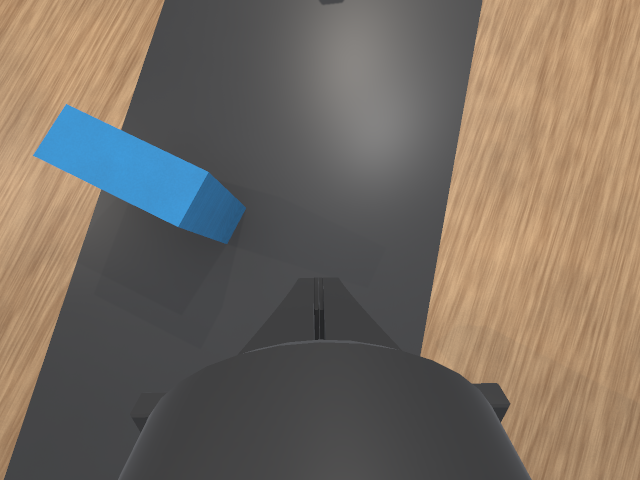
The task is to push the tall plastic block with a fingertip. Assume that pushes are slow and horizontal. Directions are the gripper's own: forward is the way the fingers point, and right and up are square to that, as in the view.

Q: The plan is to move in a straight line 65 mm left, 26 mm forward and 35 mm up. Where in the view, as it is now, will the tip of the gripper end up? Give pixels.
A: (165, 192)

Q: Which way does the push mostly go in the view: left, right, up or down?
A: left

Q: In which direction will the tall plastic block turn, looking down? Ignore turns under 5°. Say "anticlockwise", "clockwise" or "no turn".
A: no turn

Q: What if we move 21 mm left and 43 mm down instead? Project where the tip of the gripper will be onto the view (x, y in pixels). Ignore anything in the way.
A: (275, 363)

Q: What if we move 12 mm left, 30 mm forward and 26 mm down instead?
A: (296, 294)

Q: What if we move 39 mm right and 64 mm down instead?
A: (396, 387)

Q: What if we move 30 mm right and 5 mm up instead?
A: (394, 280)
